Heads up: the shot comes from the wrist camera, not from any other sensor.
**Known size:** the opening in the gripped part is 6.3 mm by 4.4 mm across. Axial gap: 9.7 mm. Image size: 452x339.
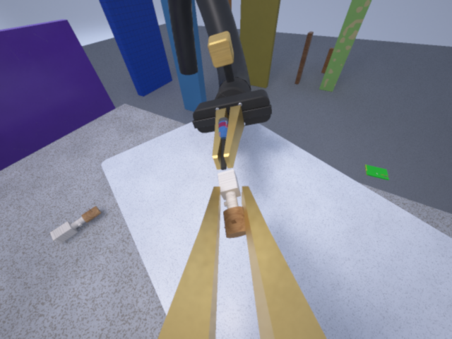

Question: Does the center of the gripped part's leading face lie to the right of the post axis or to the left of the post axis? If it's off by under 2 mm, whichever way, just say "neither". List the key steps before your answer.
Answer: Leading end at (227, 175), post at (223, 168)
Gap along the axis ≈ 9.7 mm
Pushed straight on, it lands at (227, 167)
Its miss has a component of 3.8 px to the right
Scale that way ≈ 1.03 px/mm
Offset = 3.8 / 1.03 = 3.7 mm
Answer: right

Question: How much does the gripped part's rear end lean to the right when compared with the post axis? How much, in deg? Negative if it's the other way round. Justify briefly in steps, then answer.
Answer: Leading end at (227, 175)
50 mm back along its center line: (236, 226)
If it were straight, that would be at (228, 228)
The difference has a component of 7.6 px to the right
At about 1.35 px/mm, that's 7.6 / 1.35 = 5.6 mm
Its rear end leans asin(5.6 / 50) = 6° that way, so its leading end points to the left
Answer: +6

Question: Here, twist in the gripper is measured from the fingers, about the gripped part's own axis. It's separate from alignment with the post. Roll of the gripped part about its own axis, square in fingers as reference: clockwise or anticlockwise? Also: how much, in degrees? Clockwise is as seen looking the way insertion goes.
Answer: 15° anticlockwise

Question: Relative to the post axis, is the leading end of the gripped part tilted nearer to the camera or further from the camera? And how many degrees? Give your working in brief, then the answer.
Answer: Leading end at (227, 175)
50 mm back along its center line: (236, 226)
If it were straight, that would be at (228, 228)
The difference has a component of 0.7 px nearer to the camera
At about 0.55 px/mm, that's 0.7 / 0.55 = 1.3 mm
Its rear end leans asin(1.3 / 50) = 1° that way, so its leading end points further from the camera
Answer: 1° further

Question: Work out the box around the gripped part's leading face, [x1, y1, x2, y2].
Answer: [217, 168, 237, 182]

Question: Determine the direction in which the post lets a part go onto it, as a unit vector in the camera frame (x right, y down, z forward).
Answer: [-0.01, -0.75, 0.66]

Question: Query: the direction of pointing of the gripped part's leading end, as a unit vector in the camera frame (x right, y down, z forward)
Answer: [-0.12, -0.73, 0.67]

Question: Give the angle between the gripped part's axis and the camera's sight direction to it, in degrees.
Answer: 50
